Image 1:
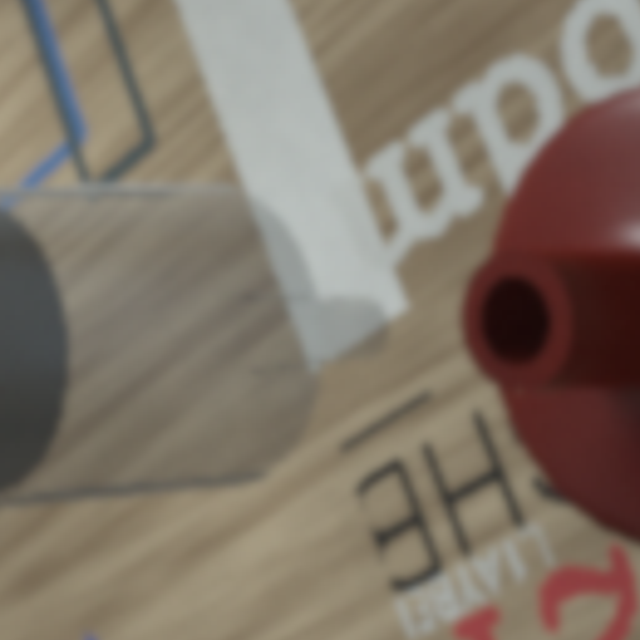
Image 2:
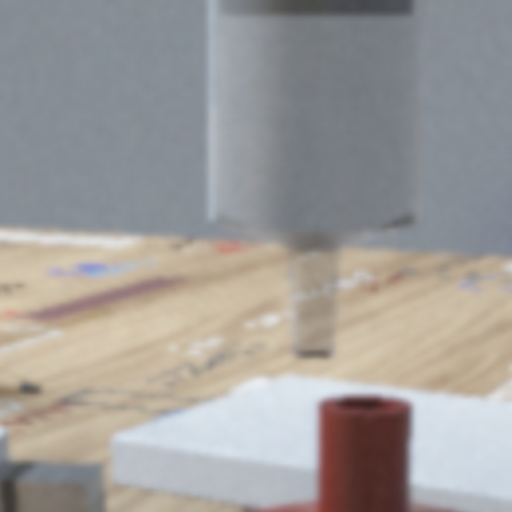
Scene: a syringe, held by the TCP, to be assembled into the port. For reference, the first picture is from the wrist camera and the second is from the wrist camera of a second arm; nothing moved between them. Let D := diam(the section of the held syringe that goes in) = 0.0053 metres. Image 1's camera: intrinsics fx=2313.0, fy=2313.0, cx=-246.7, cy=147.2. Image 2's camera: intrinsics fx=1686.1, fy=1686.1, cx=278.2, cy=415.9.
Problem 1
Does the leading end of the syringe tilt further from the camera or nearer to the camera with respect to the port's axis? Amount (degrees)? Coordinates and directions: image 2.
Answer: Further, 1.3°
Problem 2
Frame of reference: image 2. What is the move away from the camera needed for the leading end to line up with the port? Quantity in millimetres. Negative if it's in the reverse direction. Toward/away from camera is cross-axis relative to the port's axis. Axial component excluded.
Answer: 5.6
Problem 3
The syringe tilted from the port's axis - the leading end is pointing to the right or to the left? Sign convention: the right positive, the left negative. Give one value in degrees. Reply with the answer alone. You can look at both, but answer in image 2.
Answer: -0.1
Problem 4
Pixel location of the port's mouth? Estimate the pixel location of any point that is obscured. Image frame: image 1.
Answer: [514, 320]
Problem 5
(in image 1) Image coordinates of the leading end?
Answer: [367, 327]
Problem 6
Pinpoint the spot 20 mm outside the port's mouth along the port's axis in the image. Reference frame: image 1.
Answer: [298, 326]
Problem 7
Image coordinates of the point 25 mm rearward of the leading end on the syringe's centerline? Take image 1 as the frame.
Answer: [85, 341]
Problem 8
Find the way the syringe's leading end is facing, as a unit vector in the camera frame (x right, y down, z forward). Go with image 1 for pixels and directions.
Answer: [0.88, 0.00, 0.48]
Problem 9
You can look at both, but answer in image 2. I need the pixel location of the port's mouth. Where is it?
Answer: [365, 403]
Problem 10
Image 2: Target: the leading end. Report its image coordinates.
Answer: [312, 354]
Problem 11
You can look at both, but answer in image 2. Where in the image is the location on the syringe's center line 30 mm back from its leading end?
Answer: [315, 48]
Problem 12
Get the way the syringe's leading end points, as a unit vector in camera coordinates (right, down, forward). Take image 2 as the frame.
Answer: [-0.01, 0.97, 0.24]
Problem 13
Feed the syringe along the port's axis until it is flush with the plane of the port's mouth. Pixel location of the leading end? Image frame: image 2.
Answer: [312, 415]
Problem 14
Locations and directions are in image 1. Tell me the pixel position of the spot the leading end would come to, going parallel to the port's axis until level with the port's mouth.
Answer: [431, 325]
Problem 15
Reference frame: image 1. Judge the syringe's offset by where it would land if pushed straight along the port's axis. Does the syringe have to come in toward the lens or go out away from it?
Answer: in
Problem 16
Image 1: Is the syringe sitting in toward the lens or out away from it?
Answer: out
